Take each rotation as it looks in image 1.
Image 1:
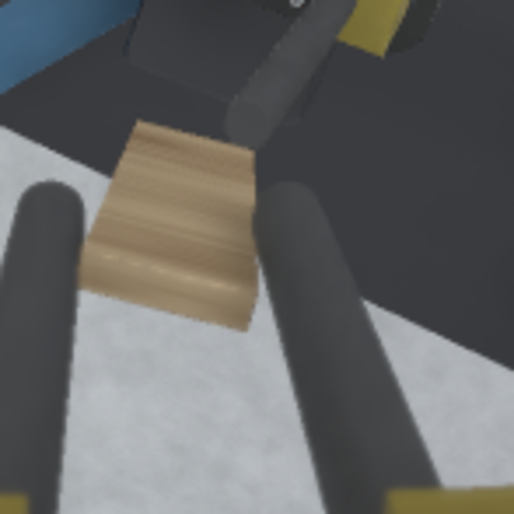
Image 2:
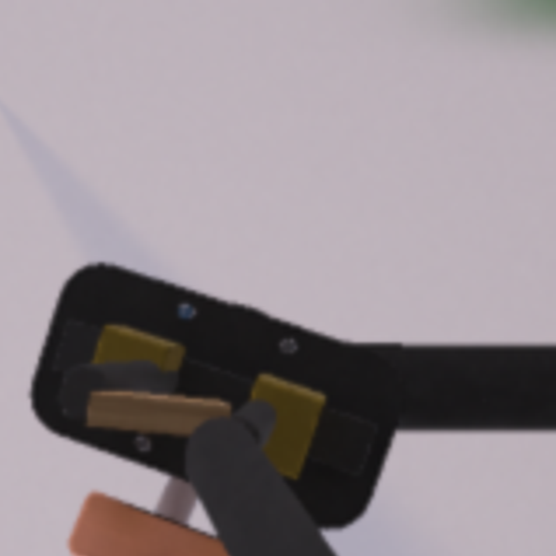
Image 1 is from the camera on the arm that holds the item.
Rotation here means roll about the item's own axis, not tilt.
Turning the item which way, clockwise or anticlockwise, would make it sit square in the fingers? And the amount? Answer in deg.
13° anticlockwise
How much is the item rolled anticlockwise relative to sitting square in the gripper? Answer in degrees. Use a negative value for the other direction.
-13
